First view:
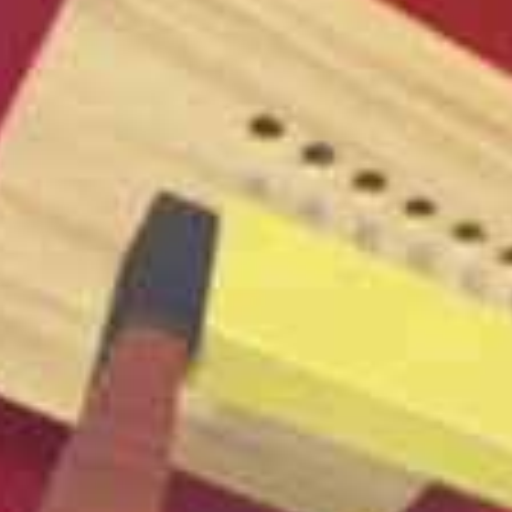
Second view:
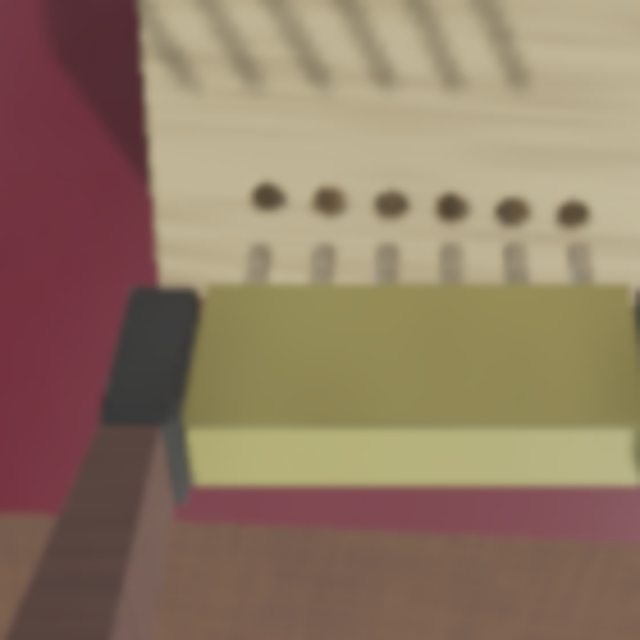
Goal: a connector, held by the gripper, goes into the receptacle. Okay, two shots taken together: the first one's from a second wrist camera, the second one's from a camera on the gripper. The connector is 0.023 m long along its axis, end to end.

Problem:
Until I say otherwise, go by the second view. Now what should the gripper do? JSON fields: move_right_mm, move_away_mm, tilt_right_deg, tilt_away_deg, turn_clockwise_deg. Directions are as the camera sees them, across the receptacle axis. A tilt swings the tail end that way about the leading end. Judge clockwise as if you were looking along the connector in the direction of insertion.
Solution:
{"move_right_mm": 0.0, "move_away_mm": 0.0, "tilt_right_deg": 0, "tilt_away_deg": 0, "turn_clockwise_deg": 4}
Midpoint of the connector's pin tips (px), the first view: (394, 241)
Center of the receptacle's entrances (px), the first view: (394, 200)
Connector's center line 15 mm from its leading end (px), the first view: (394, 360)
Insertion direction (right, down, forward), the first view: [0.00, -0.67, 0.75]
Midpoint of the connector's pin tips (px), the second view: (419, 251)
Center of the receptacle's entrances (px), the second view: (420, 206)
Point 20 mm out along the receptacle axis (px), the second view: (417, 370)
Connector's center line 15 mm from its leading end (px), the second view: (417, 379)
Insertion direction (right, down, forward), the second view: [0.00, -0.67, 0.74]
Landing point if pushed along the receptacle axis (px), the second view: (420, 207)
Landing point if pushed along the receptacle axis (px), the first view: (395, 200)
